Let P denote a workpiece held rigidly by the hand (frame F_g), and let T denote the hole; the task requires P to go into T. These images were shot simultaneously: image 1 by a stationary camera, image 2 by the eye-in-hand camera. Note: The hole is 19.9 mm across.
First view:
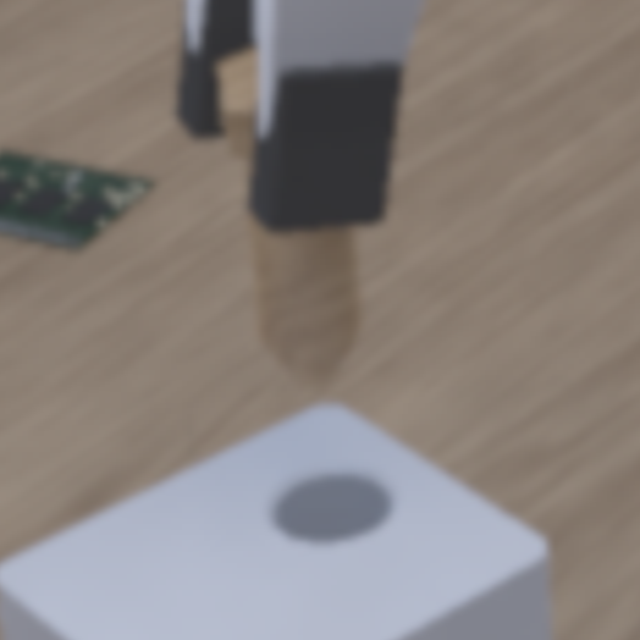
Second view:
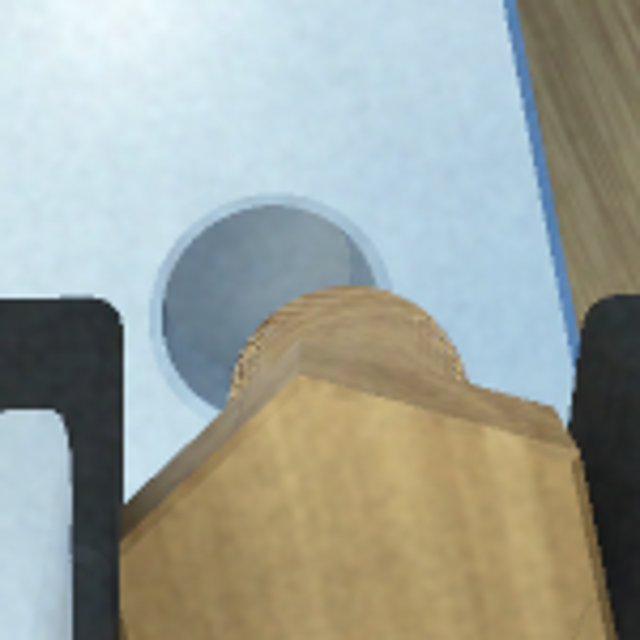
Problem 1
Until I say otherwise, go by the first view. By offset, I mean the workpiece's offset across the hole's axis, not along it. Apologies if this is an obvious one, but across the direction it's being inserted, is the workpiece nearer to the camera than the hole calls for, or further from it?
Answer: further
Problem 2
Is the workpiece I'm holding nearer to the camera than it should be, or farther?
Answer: It's farther than it should be.
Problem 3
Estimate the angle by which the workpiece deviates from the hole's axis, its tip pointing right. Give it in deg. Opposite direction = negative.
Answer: -1
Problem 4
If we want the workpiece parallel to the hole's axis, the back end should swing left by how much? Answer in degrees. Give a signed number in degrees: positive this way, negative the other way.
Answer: 1
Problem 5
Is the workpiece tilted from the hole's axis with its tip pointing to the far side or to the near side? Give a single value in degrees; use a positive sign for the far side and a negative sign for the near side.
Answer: 5
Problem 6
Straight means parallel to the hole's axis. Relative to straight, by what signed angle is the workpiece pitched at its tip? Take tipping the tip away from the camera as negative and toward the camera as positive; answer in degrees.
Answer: -5°
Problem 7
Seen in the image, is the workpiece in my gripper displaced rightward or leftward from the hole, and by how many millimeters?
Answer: Leftward, 1.3 mm
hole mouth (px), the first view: (332, 502)
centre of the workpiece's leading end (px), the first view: (312, 374)
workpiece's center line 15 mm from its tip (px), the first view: (308, 302)
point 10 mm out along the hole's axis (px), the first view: (327, 453)
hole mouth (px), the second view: (270, 318)
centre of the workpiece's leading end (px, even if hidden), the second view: (345, 374)
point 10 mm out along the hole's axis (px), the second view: (278, 339)
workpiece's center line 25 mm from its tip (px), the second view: (350, 453)
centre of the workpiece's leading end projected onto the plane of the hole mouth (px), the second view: (317, 318)
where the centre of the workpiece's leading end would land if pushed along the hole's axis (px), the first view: (323, 489)
